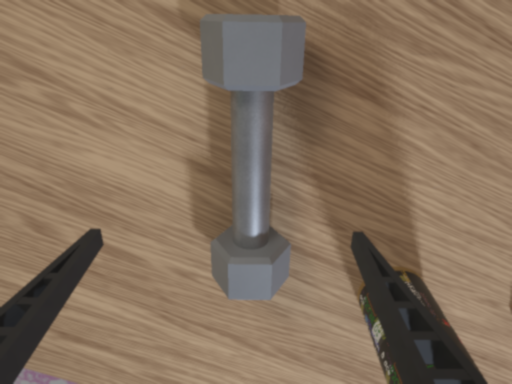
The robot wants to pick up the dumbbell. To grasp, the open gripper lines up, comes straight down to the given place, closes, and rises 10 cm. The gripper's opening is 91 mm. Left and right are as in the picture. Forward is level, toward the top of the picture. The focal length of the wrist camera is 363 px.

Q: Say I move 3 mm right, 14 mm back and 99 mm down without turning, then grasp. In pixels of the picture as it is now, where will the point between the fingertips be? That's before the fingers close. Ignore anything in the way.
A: (244, 170)

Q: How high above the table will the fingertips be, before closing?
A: 16 mm

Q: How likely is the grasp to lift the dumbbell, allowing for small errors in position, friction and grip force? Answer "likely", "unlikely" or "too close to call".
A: likely
